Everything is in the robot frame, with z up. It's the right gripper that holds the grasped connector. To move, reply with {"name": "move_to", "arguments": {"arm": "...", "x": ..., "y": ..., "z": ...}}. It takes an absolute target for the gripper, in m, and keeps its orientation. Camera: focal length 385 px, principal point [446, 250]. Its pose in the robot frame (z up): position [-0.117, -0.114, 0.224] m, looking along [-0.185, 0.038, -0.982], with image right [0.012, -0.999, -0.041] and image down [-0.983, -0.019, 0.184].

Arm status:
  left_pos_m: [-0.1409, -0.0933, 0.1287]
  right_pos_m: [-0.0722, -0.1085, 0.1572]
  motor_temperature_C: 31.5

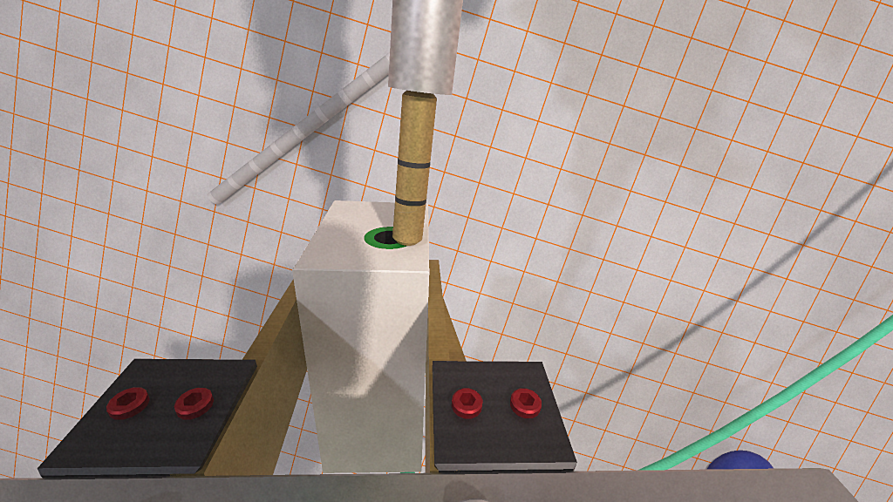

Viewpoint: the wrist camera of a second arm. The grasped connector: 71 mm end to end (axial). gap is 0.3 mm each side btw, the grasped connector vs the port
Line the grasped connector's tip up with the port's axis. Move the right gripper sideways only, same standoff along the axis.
{"name": "move_to", "arguments": {"arm": "right", "x": -0.0714, "y": -0.1045, "z": 0.1553}}
